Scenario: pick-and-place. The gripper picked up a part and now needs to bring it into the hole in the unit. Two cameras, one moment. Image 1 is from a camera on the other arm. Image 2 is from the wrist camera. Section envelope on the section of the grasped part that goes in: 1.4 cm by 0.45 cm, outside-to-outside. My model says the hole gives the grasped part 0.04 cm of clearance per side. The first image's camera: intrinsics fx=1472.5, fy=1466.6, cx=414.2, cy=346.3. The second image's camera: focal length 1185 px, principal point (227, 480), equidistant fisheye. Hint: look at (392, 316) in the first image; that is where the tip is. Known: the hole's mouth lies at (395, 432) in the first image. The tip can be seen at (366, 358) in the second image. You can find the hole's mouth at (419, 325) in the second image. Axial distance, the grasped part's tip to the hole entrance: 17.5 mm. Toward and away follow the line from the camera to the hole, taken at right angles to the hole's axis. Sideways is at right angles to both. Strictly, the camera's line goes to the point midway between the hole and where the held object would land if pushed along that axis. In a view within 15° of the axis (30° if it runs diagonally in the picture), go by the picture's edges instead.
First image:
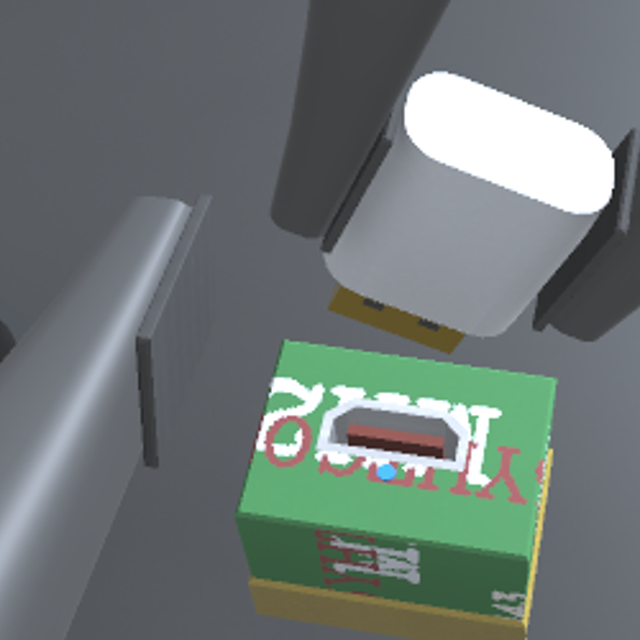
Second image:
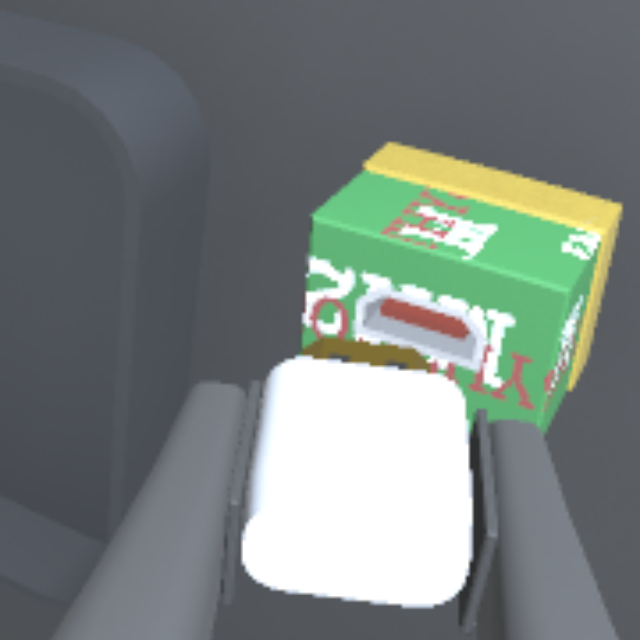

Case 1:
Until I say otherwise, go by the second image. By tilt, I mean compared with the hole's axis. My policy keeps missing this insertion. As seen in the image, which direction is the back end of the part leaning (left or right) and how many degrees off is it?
Right, 19 degrees
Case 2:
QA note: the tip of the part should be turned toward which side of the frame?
Right
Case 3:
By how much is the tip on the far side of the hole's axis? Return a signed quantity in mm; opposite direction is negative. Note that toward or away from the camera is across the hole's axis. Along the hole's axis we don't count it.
-4
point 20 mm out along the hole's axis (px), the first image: (388, 338)
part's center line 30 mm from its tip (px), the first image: (499, 160)
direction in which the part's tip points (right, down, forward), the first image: [-0.33, 0.45, 0.83]
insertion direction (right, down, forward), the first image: [0.02, 0.53, 0.84]
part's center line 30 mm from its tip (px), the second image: (356, 536)
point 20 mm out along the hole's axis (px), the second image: (357, 404)
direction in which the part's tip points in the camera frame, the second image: [0.12, -0.61, 0.78]
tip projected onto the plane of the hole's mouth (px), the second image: (420, 293)
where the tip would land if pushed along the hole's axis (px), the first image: (398, 398)
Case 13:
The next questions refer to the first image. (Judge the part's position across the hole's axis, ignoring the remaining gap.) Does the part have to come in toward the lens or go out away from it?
in
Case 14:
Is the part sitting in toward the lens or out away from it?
out
